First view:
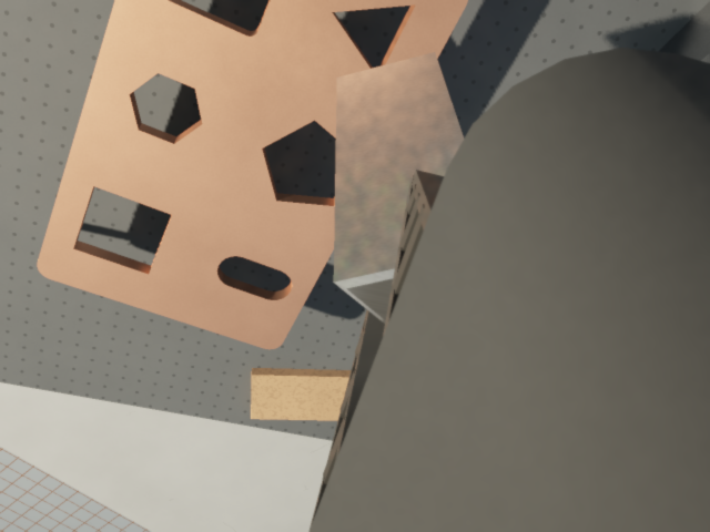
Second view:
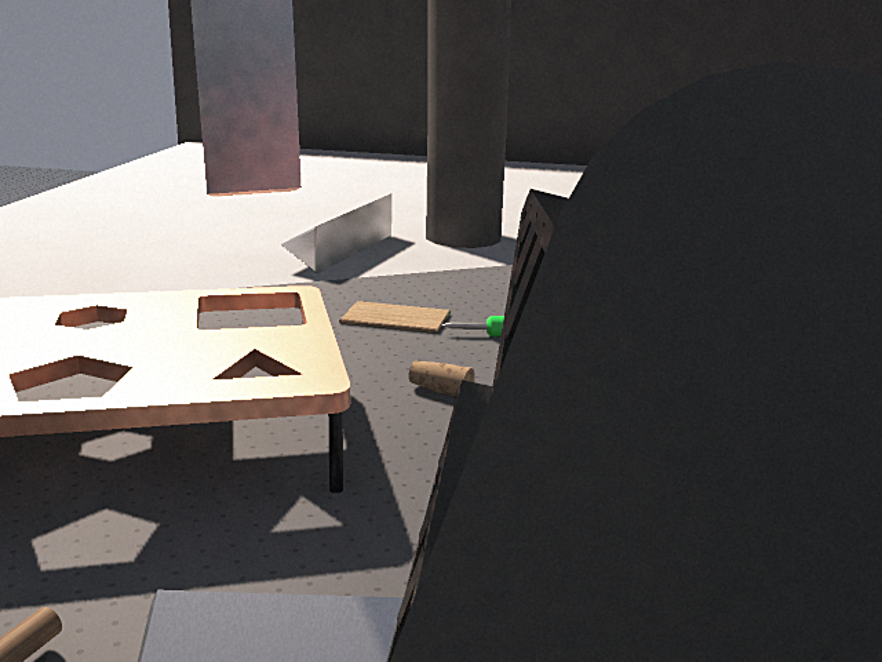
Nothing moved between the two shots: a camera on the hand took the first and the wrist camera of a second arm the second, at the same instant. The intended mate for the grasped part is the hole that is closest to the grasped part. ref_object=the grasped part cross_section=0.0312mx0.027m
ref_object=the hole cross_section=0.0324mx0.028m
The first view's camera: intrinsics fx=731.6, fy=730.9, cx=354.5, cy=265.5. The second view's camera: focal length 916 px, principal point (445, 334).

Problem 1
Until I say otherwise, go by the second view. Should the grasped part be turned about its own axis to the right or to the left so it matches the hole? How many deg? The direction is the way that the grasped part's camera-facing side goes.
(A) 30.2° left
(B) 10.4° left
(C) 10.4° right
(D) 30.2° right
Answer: B
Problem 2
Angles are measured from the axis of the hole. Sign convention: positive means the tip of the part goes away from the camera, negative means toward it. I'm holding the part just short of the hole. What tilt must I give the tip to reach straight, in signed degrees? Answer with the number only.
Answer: 1.9
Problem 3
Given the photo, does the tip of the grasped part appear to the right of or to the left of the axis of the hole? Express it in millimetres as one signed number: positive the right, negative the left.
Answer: 0.3
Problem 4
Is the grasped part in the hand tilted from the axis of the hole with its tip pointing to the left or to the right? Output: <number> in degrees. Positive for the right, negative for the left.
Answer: 1.3
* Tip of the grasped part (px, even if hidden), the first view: (391, 90)
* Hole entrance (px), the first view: (375, 33)
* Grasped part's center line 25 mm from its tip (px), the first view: (396, 121)
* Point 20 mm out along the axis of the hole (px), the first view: (379, 48)
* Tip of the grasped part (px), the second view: (249, 190)
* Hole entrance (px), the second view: (256, 367)
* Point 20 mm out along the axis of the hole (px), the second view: (254, 315)
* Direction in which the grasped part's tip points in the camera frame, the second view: [0.00, 0.95, 0.33]
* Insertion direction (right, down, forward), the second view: [-0.03, 0.94, 0.35]
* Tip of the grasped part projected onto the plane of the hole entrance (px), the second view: (257, 367)
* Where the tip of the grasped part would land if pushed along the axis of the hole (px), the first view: (375, 32)
